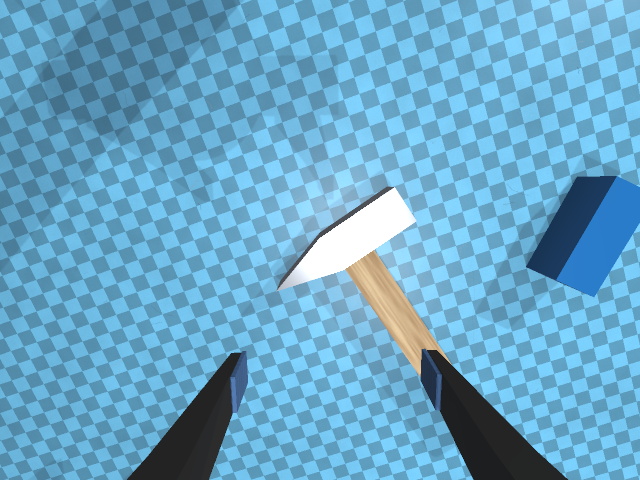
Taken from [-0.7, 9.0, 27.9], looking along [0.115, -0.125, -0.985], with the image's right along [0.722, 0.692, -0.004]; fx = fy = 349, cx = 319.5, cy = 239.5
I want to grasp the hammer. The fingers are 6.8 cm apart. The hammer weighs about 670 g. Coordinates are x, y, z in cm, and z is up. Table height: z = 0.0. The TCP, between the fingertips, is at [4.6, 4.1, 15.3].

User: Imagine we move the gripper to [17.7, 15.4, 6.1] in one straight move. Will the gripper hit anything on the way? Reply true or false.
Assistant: false

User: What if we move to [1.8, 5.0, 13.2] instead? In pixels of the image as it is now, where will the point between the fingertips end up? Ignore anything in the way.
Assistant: [299, 286]

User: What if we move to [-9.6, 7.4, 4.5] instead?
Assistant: [203, 99]

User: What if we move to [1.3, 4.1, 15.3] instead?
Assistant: [271, 309]

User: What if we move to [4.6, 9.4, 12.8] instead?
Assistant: [414, 257]
